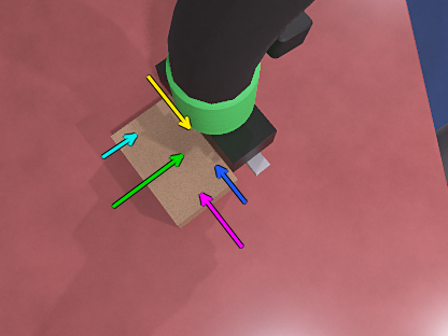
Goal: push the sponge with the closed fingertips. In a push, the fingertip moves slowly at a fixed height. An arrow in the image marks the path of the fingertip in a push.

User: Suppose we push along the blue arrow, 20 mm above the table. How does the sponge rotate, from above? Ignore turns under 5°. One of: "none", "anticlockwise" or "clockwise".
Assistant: anticlockwise
